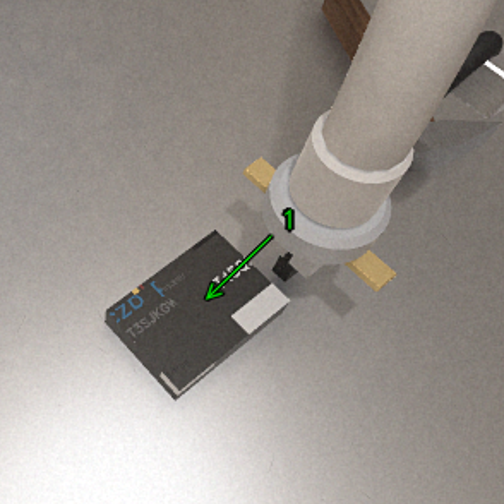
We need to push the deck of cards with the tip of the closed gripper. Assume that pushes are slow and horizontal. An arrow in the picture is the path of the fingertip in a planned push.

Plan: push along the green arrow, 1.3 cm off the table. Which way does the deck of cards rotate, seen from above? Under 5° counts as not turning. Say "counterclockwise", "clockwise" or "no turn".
no turn
